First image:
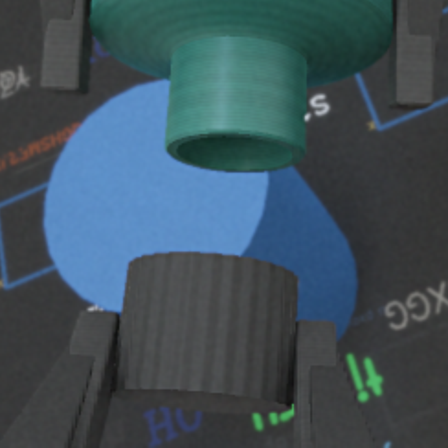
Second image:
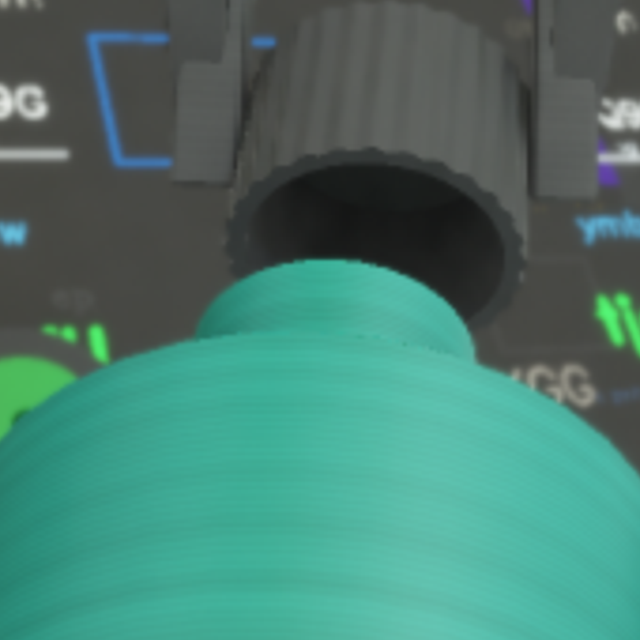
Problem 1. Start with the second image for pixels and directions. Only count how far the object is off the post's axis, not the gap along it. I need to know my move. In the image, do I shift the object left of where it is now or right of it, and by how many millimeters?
Left of it, 3 mm
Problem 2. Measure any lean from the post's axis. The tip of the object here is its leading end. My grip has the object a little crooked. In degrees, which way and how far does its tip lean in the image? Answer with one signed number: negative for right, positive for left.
2°
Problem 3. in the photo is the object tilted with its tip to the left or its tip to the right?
left
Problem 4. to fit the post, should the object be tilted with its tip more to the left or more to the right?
right
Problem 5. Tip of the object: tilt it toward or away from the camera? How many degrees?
Toward, 3°
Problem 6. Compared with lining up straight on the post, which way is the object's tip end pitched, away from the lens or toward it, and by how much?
Away from the lens, 3°
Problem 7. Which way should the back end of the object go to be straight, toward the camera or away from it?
Away from the camera, by 3°.
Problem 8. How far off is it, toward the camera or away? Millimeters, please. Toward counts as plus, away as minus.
-7 mm
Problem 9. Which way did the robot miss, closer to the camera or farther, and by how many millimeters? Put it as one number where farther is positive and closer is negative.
+7 mm
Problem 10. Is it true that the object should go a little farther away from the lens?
No
